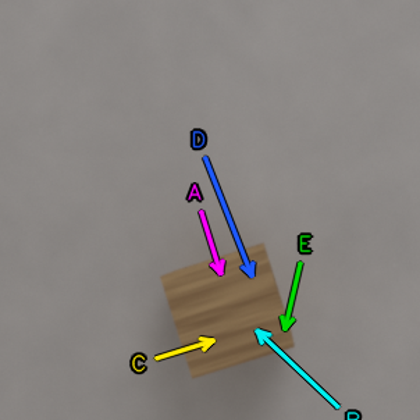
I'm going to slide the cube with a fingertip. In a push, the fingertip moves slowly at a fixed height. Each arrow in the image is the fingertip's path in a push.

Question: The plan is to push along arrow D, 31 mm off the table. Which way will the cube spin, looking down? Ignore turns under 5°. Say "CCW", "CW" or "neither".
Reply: CW
